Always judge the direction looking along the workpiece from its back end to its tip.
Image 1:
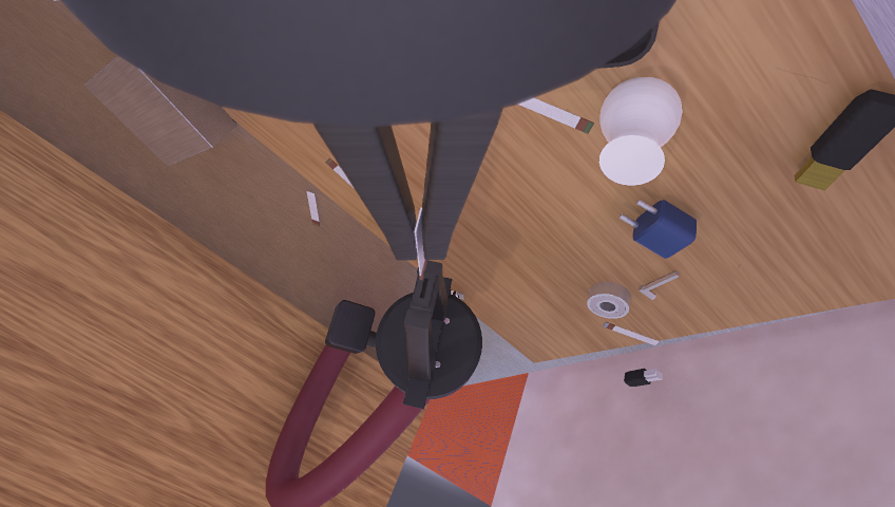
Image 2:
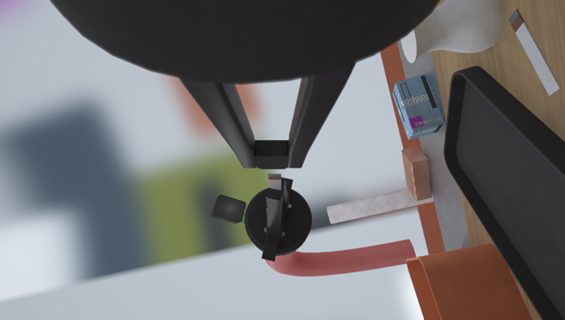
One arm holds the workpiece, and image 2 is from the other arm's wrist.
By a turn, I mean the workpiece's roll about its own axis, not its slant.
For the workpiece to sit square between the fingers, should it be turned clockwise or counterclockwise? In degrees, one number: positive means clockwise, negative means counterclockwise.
-13
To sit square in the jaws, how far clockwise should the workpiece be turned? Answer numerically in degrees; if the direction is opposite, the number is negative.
-13
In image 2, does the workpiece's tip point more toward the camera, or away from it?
Toward
